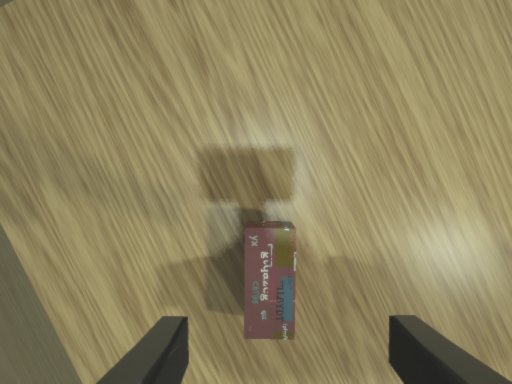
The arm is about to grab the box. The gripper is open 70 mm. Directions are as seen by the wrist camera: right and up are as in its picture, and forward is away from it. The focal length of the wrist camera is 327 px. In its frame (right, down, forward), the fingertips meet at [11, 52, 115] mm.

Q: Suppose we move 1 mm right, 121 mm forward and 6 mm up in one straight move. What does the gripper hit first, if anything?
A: The table

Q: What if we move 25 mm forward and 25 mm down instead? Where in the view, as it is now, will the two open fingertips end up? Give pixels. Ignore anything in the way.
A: [200, 370] and [364, 369]

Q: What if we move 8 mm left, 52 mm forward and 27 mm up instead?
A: [195, 240] and [332, 239]

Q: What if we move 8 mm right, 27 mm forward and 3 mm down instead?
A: [219, 317] and [380, 316]

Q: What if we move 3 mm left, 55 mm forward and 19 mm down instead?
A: [205, 327] and [340, 326]

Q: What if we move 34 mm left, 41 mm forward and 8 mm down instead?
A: [135, 317] and [282, 316]

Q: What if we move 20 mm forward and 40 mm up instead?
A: [198, 221] and [368, 220]

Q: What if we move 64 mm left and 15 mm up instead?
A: [6, 297] and [205, 296]

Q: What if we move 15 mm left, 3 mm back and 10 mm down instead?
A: [143, 371] and [348, 370]
